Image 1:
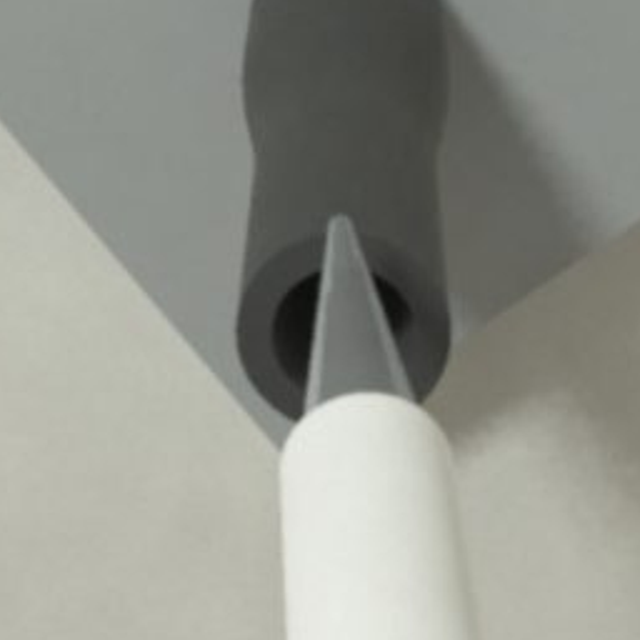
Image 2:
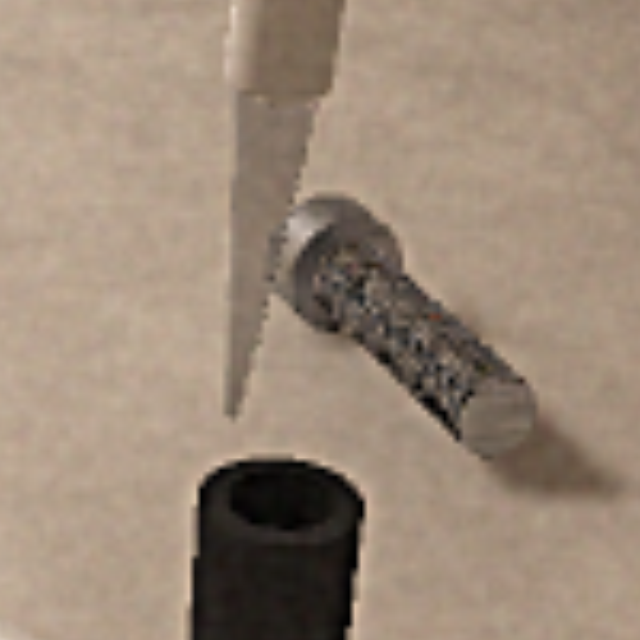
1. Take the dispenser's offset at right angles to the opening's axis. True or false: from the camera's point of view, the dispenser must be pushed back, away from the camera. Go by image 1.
True

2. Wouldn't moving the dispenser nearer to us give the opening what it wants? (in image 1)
No

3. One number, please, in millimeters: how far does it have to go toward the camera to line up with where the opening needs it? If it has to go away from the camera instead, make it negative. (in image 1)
-11.1 mm

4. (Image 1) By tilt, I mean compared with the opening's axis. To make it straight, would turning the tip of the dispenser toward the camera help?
No

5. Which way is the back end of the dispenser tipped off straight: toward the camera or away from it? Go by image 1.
The back end is tipped away from the camera.

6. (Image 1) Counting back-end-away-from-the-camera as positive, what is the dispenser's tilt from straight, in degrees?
2 degrees

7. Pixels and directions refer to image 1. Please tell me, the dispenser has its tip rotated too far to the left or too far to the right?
Too far to the left.

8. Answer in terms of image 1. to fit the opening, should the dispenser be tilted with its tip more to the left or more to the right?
right
